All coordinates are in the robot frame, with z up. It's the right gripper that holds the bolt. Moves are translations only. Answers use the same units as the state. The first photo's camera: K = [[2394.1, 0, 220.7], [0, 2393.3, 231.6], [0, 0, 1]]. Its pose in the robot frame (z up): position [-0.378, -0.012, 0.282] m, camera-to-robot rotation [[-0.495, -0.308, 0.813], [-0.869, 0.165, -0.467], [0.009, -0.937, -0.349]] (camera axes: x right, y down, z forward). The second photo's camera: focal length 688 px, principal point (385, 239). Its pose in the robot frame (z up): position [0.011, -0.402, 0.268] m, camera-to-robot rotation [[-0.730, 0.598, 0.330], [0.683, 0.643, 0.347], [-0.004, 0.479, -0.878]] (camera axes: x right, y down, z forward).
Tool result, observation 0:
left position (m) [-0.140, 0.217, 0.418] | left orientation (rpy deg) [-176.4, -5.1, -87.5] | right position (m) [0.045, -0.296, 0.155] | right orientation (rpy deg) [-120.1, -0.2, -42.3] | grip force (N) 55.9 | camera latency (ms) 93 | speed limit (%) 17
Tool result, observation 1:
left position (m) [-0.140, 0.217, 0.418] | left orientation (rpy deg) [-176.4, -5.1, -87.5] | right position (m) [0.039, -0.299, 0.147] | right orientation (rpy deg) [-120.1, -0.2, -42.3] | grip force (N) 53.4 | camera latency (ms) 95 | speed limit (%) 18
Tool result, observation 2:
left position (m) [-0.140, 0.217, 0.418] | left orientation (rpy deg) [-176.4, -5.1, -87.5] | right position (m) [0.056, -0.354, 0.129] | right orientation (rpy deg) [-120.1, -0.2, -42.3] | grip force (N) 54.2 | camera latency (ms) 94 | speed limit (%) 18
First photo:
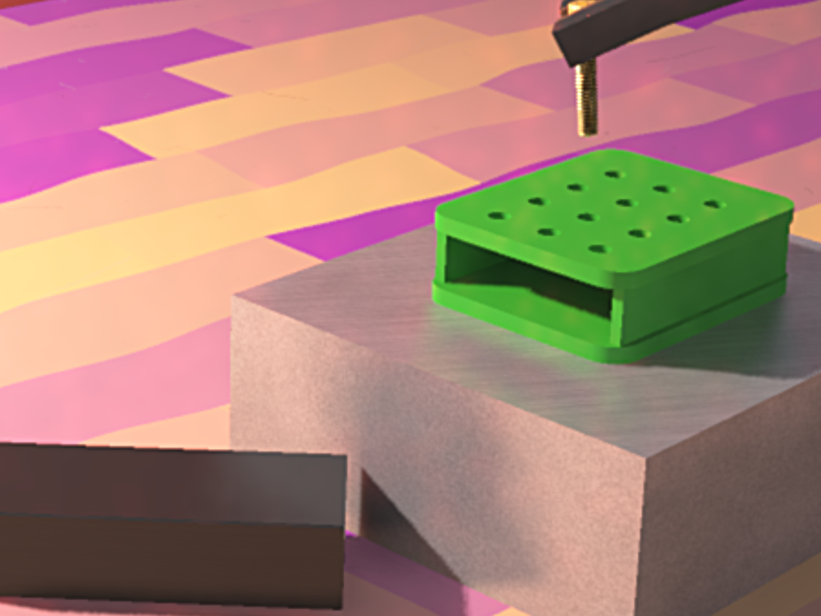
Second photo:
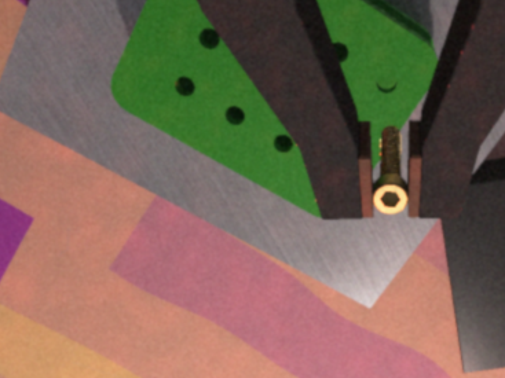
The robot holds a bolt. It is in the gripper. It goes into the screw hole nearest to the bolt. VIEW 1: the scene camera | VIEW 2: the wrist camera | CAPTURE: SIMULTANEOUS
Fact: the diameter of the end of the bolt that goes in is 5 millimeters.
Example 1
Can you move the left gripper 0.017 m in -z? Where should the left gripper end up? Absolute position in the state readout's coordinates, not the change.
[-0.140, 0.217, 0.401]
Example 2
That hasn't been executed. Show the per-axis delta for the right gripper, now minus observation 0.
[0.011, -0.058, -0.026]
